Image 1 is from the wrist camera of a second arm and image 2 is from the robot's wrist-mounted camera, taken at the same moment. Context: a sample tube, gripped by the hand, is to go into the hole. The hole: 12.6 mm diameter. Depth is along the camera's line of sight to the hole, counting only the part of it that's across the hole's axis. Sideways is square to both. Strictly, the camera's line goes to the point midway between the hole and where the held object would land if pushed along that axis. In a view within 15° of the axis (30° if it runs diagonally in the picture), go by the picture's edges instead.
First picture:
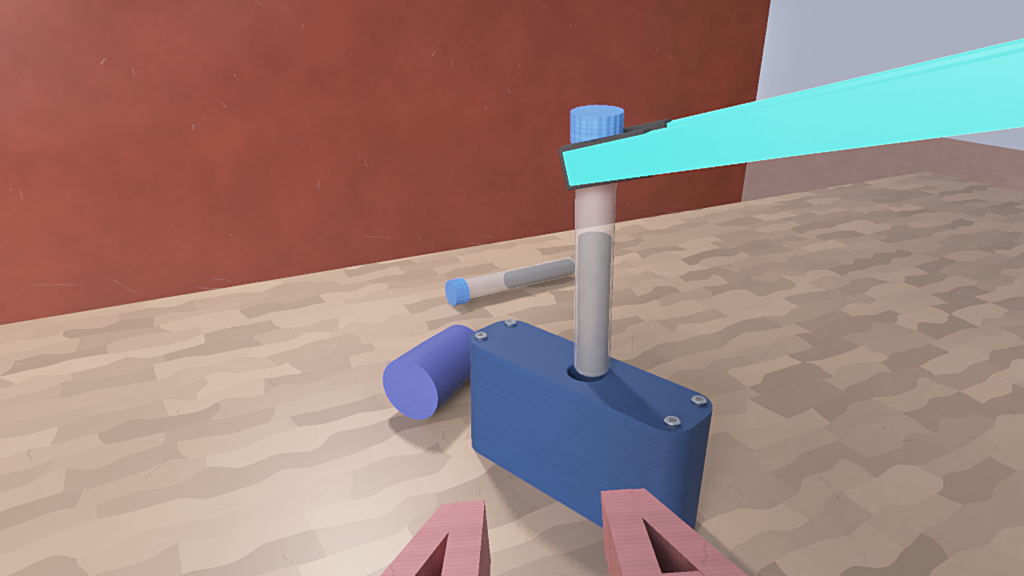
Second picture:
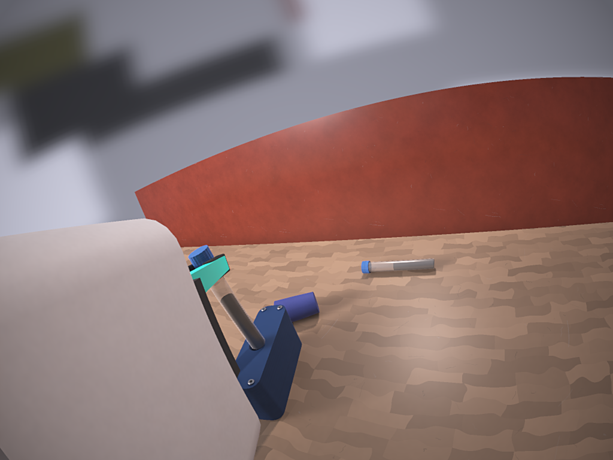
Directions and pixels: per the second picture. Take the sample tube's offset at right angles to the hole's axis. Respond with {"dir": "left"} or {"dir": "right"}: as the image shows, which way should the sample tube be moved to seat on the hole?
{"dir": "left"}
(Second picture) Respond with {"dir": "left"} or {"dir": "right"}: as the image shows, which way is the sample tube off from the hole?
{"dir": "right"}
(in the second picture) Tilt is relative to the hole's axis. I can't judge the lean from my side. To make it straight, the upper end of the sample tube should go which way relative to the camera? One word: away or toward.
toward
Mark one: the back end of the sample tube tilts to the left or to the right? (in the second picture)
left
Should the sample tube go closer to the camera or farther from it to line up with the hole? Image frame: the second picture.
Farther
